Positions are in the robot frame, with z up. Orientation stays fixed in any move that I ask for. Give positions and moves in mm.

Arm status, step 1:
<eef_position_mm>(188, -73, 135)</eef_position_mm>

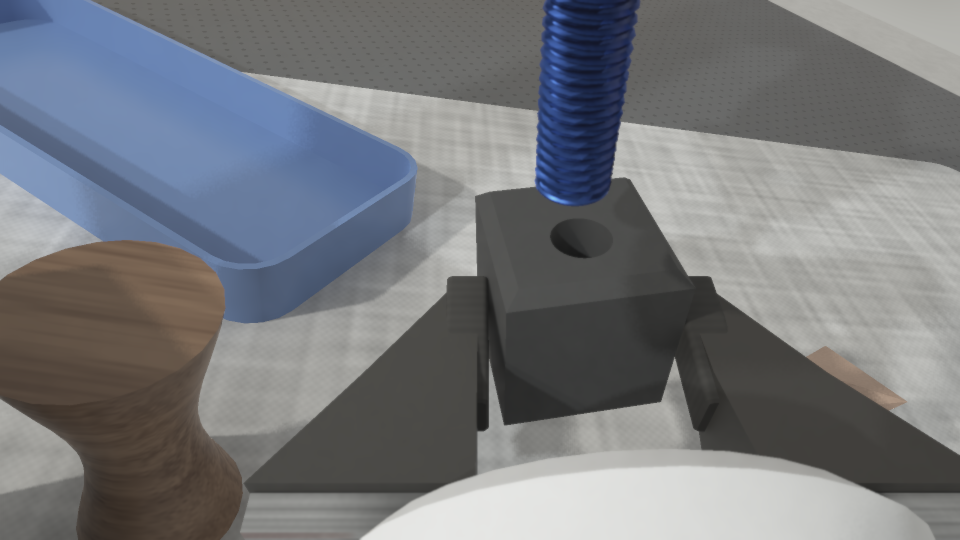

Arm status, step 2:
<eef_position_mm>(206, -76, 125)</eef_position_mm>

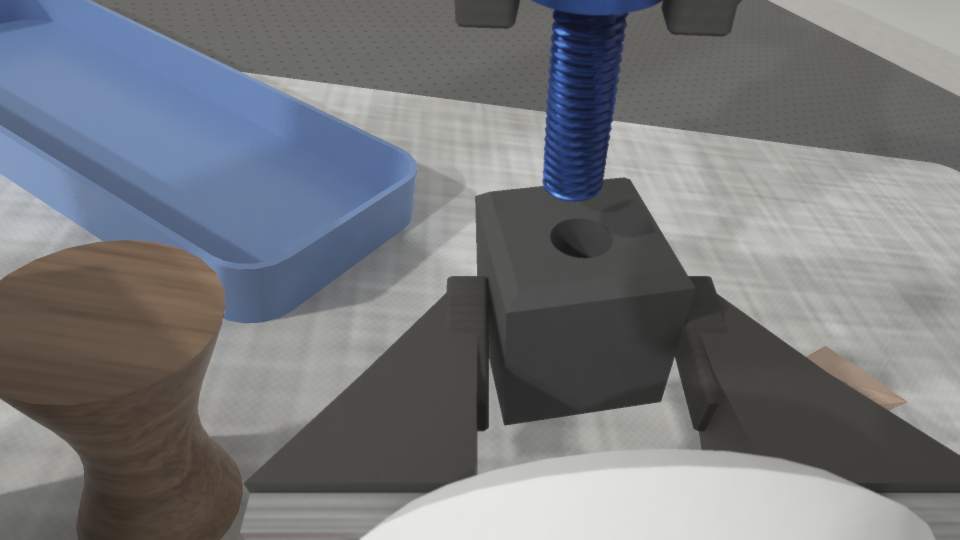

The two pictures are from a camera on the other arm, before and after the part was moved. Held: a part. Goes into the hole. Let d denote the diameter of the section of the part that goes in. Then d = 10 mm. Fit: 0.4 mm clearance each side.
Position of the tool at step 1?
(188, -73, 135)
